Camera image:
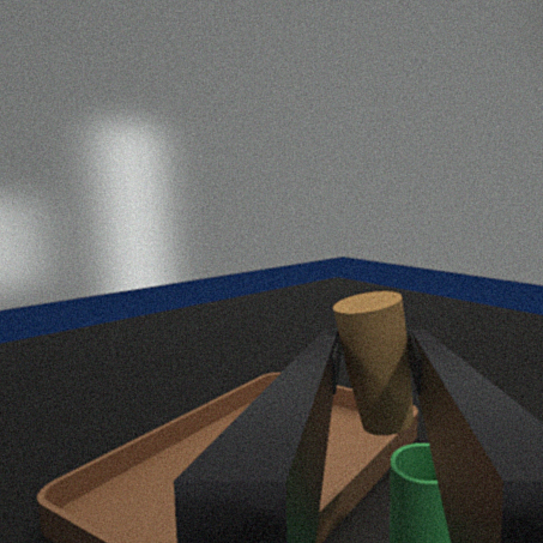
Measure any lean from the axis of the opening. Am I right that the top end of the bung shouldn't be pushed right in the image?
No

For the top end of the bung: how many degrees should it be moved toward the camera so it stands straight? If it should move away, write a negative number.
-3°

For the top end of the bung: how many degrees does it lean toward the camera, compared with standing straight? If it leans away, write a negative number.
+3°

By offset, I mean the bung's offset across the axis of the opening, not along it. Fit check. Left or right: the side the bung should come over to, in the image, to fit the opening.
Right
